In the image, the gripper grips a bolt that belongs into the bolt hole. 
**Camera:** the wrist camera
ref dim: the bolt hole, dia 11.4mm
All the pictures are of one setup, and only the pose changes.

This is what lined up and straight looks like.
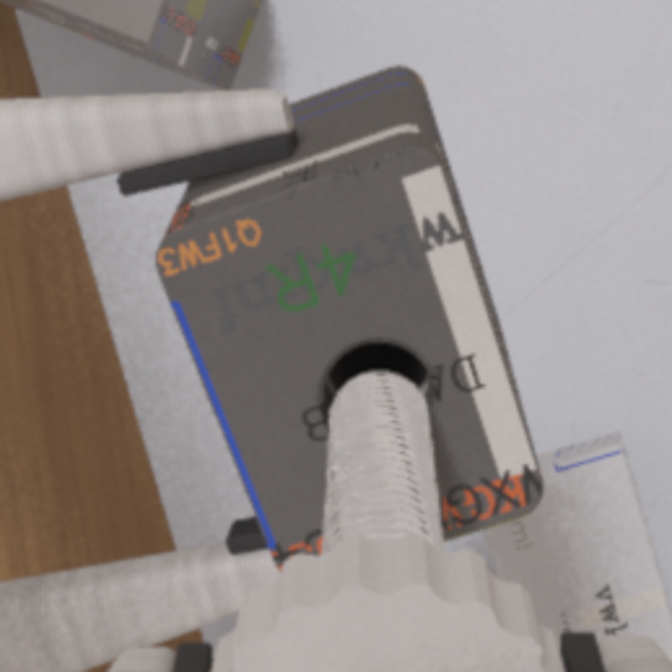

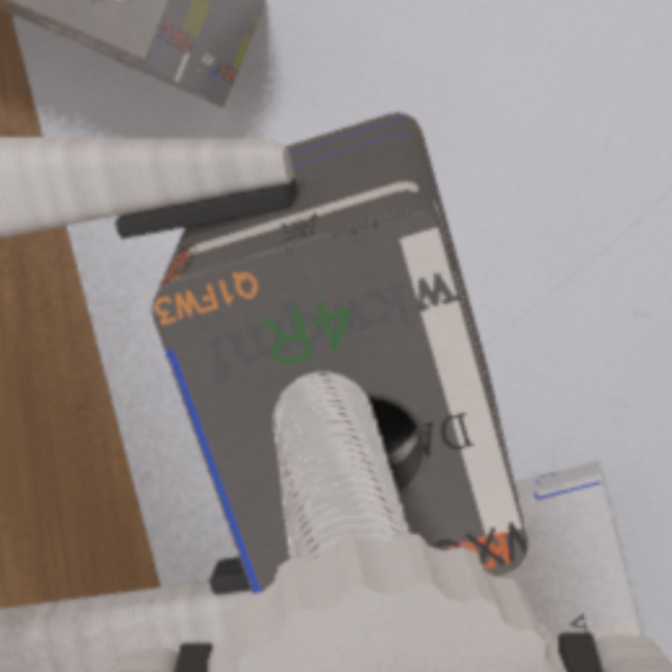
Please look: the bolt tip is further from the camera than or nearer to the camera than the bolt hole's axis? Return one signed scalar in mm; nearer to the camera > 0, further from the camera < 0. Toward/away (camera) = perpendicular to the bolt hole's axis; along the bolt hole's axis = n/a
5.3
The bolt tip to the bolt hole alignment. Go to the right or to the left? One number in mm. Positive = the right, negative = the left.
4.7
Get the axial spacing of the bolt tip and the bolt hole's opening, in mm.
5.2

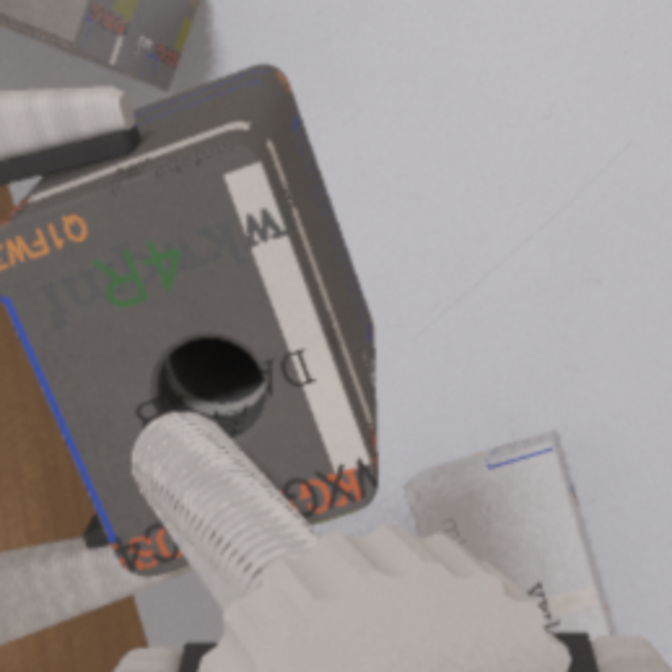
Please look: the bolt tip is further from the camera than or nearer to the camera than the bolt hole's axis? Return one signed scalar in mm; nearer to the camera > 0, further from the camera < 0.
-3.9
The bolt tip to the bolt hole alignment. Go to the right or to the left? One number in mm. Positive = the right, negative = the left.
1.3
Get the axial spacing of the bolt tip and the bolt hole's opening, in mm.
10.5

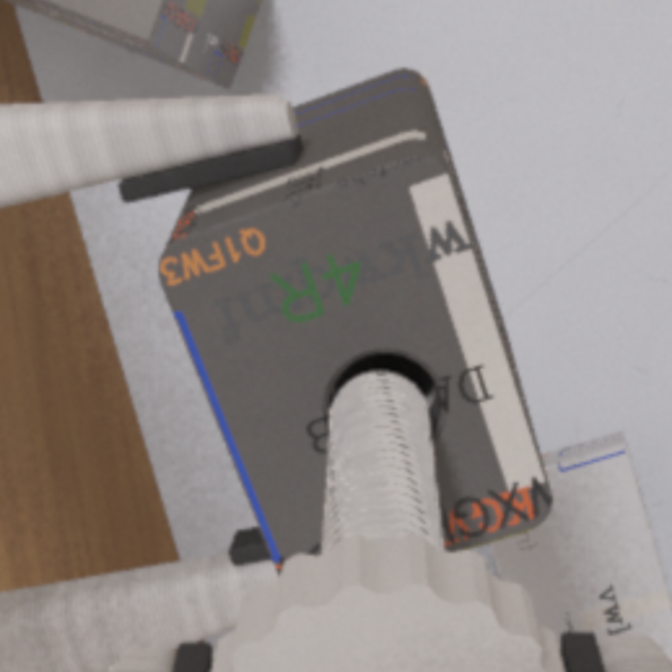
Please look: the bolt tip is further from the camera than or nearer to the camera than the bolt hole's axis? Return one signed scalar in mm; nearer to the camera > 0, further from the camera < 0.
0.2
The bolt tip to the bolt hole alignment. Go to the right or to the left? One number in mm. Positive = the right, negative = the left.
0.6
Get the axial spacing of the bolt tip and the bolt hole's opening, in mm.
3.0

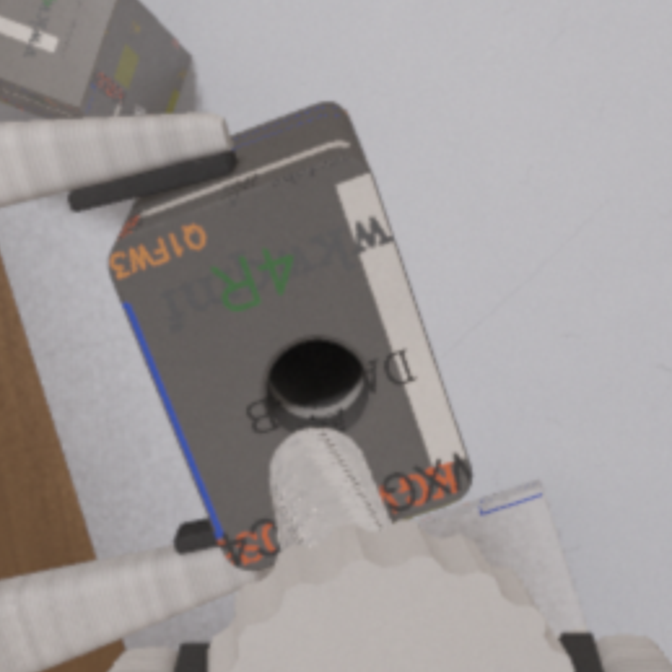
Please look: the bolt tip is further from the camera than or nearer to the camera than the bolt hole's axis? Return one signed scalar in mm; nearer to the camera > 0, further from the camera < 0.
-3.4
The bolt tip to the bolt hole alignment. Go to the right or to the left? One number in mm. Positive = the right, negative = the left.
0.8
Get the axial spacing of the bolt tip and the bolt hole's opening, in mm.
18.3

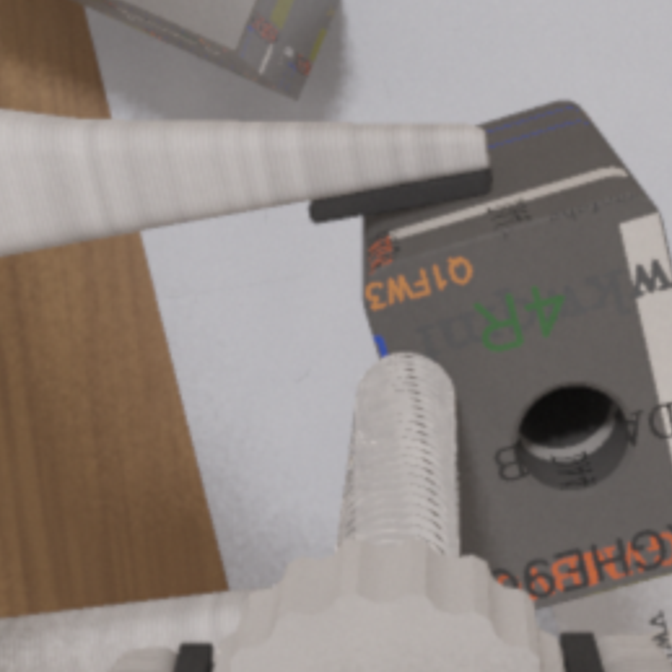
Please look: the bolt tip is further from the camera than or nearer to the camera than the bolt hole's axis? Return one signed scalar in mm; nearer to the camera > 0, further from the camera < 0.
9.6
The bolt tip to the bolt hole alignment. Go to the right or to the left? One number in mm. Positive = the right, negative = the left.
15.5
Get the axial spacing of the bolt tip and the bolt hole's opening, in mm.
3.8
